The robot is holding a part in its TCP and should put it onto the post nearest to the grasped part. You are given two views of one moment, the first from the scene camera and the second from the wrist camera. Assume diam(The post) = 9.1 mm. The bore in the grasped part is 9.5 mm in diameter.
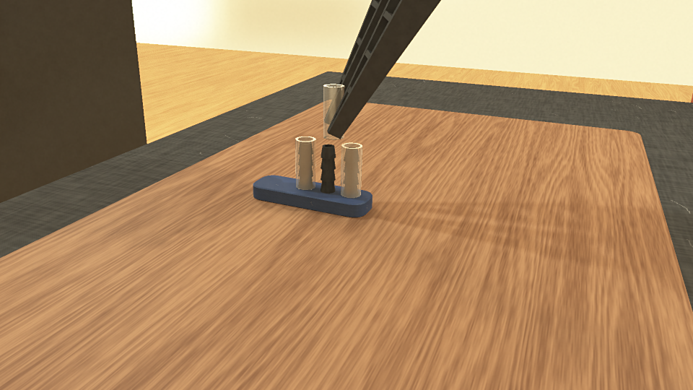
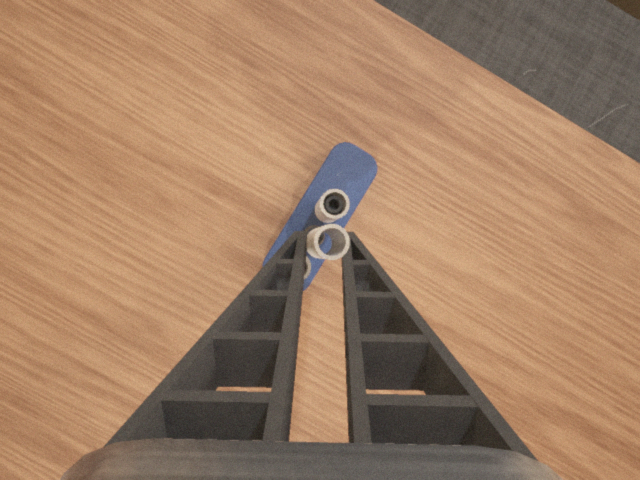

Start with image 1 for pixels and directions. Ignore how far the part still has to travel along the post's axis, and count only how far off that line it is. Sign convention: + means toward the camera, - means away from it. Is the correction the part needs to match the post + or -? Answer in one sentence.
The correction is +.

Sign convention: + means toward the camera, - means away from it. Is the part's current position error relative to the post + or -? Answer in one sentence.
The error is -.

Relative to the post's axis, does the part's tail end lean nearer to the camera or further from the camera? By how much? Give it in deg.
3 degrees further

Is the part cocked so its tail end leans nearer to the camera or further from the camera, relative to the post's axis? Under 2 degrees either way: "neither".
Further

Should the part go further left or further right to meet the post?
left

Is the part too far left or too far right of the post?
right

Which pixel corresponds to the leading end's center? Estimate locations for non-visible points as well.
(333, 137)

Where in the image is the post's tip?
(328, 145)

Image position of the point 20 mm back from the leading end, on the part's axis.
(333, 103)

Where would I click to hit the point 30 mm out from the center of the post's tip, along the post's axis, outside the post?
(329, 95)

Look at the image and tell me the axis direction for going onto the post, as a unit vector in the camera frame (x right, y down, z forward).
[-0.02, 0.93, 0.36]

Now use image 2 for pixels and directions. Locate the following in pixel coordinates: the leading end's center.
(320, 243)

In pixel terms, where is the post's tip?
(315, 235)

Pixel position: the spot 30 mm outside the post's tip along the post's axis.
(321, 232)

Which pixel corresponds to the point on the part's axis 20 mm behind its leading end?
(327, 242)

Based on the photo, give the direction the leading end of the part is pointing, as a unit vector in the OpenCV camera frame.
[-0.12, 0.03, 0.99]

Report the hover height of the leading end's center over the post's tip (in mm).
4.5

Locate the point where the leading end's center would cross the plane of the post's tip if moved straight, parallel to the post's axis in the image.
(319, 243)

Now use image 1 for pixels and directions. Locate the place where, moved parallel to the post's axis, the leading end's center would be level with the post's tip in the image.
(333, 145)
